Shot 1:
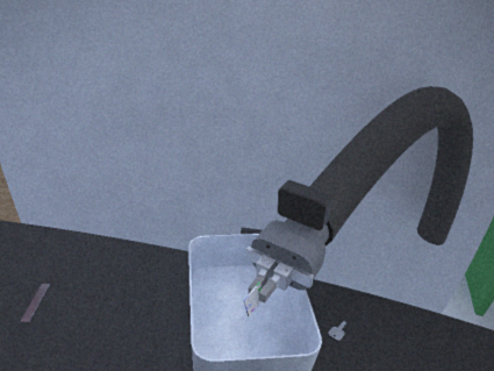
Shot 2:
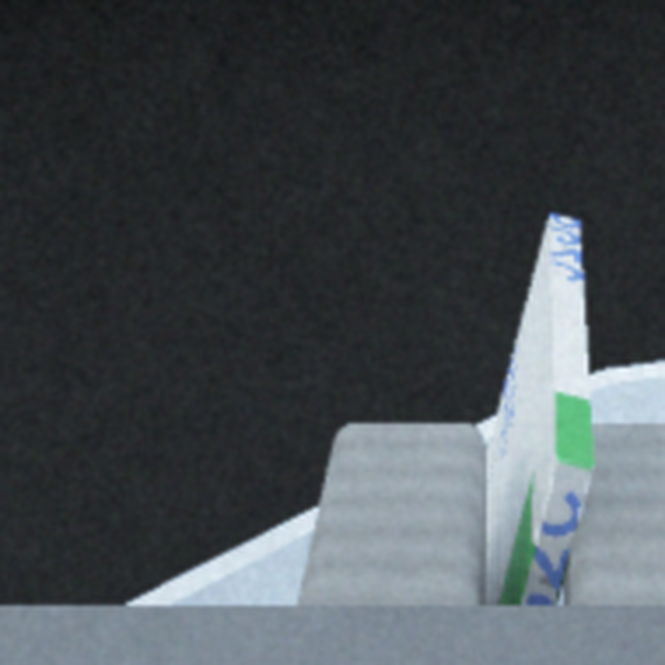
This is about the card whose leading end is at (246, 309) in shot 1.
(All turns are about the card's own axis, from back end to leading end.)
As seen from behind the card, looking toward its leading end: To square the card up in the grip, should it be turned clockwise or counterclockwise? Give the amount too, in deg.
14 degrees counterclockwise

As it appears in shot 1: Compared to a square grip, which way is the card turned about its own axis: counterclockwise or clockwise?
counterclockwise

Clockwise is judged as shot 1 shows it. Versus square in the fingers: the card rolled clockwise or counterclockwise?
counterclockwise
